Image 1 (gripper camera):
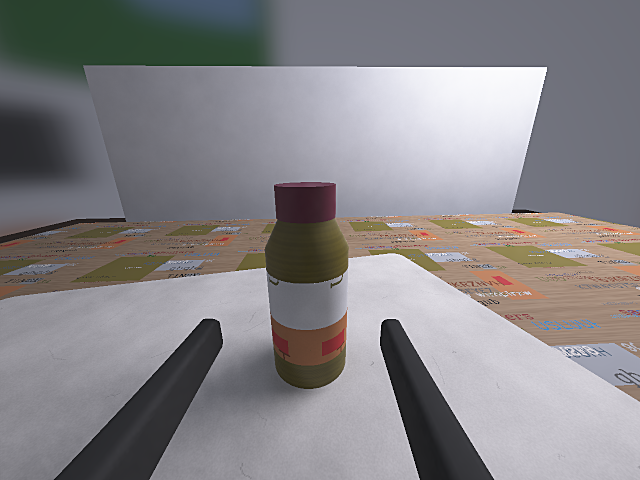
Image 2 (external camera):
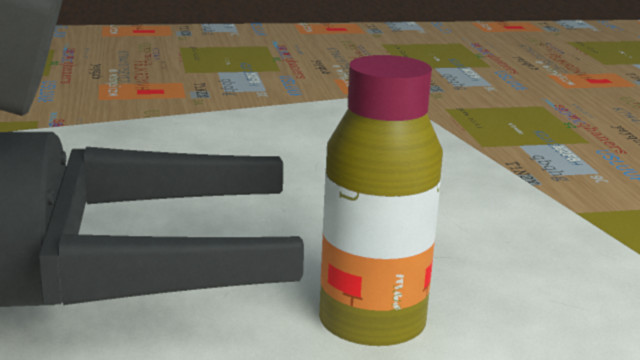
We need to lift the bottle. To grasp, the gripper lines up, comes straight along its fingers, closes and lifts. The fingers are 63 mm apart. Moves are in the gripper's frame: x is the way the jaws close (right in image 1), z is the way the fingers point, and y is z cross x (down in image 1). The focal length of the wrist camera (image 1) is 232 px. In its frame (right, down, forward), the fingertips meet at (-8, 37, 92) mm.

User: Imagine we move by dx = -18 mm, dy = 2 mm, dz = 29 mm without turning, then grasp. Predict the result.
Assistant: A finger hits the bottle on the way in.

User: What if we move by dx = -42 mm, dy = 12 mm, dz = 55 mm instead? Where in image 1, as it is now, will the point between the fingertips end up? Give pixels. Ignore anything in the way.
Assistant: (244, 288)

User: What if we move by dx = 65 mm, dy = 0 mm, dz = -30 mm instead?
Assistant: (534, 412)
